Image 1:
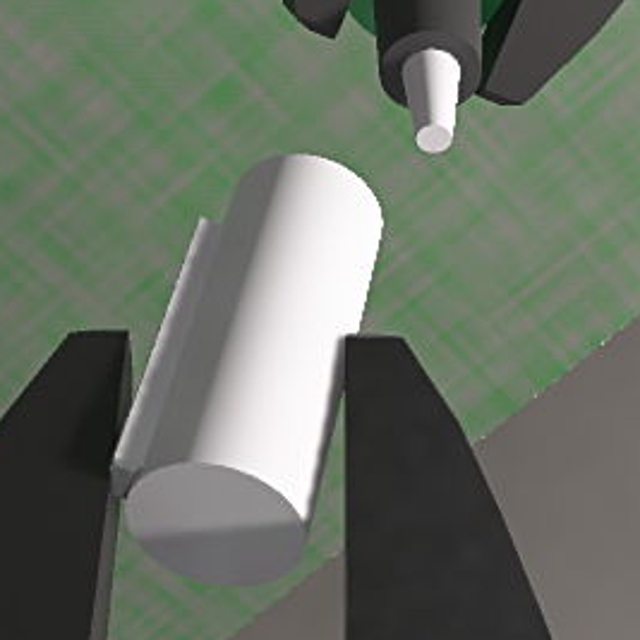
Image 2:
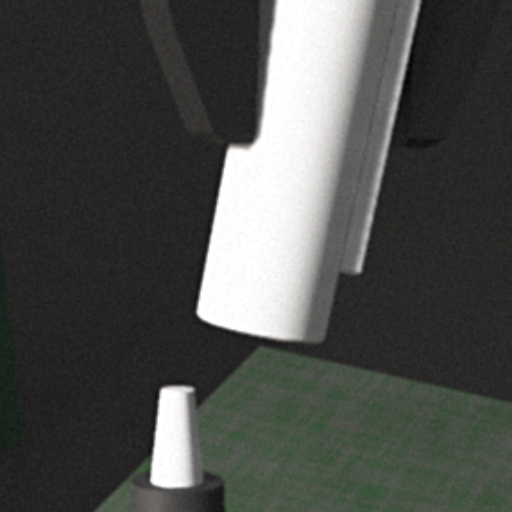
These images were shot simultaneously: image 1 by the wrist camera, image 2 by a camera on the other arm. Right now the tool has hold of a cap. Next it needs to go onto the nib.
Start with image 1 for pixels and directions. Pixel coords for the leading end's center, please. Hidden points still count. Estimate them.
(306, 214)
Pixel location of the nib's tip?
(434, 138)
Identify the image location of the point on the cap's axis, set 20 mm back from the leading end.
(268, 344)
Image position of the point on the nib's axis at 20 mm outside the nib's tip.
(441, 274)
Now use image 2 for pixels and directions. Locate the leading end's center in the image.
(260, 327)
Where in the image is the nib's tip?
(177, 389)
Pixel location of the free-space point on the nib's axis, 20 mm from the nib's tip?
(178, 213)
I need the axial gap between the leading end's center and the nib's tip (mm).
5.9 mm
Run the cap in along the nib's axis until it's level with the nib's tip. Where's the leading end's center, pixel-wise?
(259, 375)
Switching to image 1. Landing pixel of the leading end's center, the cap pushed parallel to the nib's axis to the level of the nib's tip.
(307, 176)
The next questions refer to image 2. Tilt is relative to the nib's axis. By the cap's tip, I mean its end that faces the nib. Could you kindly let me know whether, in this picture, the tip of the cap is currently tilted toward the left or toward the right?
The tip is tilted toward the left.
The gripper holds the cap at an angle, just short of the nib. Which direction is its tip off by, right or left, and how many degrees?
Left, 10 degrees
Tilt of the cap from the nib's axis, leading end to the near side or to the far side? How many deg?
near side, 1°
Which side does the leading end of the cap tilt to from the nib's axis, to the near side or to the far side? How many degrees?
near side, 1°
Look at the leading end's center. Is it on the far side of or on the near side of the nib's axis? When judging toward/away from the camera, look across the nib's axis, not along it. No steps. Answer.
far side
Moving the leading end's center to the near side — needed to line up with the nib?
yes
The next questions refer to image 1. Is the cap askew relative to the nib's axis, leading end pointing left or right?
right
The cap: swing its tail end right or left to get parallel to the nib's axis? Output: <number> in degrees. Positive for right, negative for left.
9
